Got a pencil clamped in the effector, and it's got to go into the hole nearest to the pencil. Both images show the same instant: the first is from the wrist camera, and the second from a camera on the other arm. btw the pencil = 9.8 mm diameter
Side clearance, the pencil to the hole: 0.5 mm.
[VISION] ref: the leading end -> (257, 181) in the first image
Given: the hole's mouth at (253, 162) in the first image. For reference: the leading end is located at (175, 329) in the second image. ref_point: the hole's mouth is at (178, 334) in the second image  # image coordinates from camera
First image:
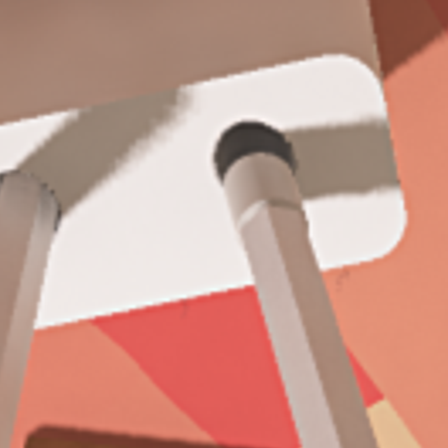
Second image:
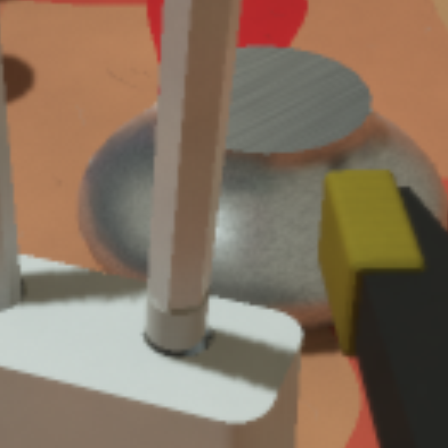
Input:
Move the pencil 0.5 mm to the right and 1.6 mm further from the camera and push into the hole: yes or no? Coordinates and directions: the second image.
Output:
No. Tilt the pencil's tail end 3.0° to the left and 14.5° further from the camera, pivoting on its leading end. Then make that move, and guide it straight in.
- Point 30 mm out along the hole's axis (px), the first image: (254, 273)
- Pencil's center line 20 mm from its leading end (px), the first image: (288, 279)
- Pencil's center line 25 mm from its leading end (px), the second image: (183, 230)
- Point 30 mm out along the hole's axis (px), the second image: (177, 180)
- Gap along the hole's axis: 2.3 mm
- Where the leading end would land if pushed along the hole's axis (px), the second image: (175, 340)
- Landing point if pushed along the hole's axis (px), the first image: (257, 174)
